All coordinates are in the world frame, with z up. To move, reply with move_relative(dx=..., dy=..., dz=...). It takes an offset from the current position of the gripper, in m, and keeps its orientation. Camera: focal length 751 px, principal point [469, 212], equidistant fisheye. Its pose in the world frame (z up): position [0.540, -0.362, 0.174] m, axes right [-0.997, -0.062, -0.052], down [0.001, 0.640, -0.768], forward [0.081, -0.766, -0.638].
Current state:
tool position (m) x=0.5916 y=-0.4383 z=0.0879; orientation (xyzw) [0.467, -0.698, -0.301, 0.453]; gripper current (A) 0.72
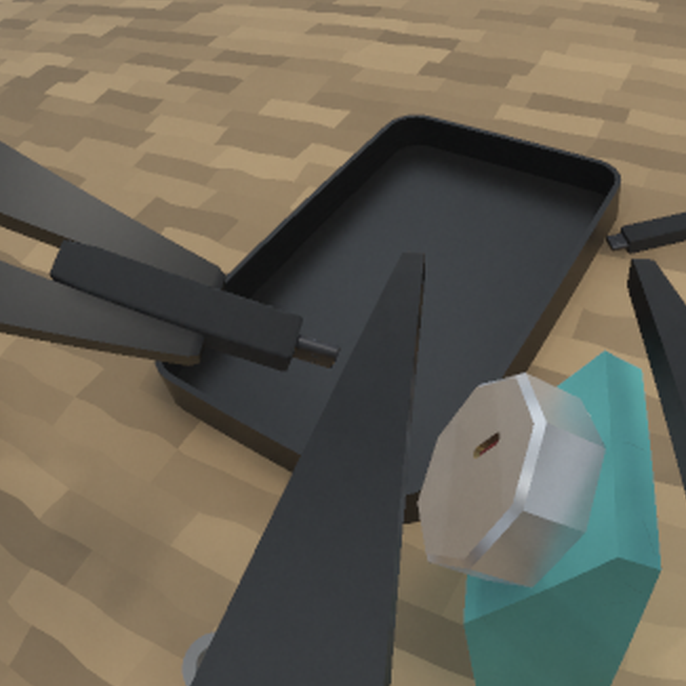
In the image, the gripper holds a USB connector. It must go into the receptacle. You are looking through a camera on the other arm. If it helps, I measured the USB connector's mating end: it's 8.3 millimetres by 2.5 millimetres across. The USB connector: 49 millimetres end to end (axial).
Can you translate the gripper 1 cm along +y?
move_relative(dx=0.0000, dy=0.0100, dz=0.0000)

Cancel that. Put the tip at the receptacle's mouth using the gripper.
move_relative(dx=-0.0241, dy=0.0007, dz=-0.0241)
